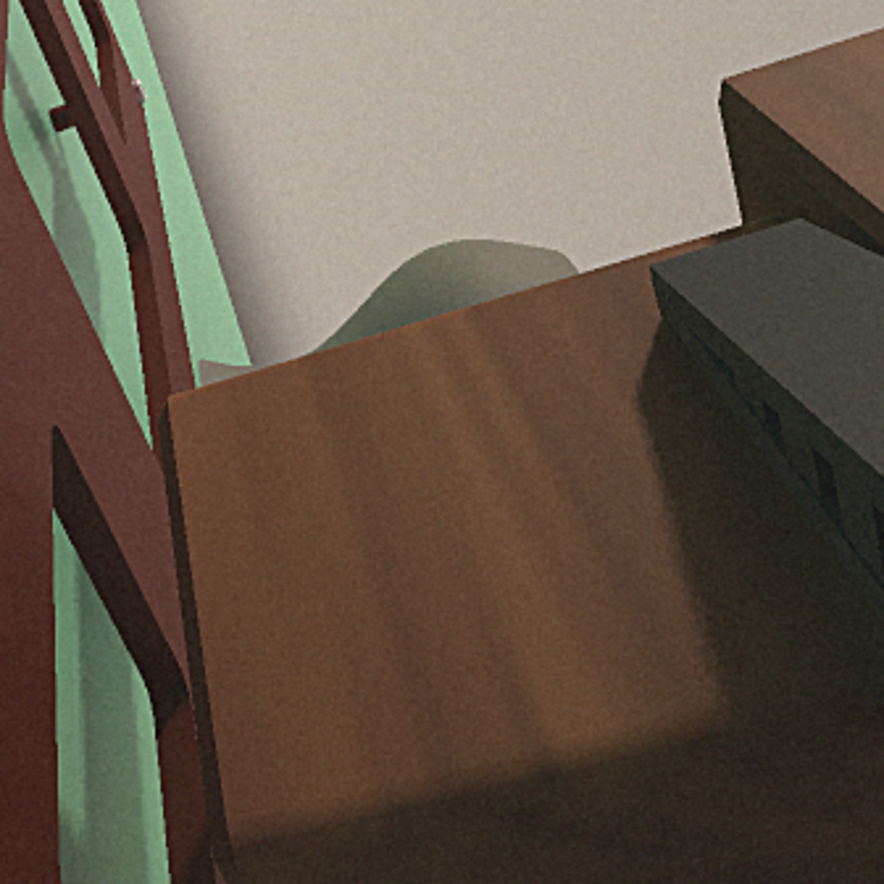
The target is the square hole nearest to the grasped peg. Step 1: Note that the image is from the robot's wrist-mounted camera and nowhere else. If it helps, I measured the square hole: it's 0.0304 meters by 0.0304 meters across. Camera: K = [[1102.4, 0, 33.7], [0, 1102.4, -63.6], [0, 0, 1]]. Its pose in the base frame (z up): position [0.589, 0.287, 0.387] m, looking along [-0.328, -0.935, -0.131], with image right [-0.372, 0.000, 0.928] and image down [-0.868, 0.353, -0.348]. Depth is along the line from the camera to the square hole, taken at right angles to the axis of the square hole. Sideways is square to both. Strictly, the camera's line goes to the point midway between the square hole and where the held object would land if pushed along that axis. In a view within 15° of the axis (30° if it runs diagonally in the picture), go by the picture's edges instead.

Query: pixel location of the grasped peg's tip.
[249, 738]
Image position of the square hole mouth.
[142, 768]
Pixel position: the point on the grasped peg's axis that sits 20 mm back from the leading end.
[569, 658]
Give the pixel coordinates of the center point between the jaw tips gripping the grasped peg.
[772, 467]
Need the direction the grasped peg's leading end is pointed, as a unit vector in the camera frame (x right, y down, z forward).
[-0.93, 0.34, 0.14]
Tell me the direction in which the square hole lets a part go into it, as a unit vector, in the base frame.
[0.00, 0.00, -1.00]
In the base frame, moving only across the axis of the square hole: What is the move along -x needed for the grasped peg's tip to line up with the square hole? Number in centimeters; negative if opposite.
-0.01
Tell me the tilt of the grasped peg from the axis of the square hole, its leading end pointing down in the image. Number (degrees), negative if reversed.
-1
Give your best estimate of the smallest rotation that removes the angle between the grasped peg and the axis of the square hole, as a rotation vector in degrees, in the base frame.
[0, 0, 0]
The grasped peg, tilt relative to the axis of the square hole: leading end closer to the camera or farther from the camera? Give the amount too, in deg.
0°
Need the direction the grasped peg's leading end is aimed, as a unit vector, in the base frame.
[0.00, -0.01, -1.00]
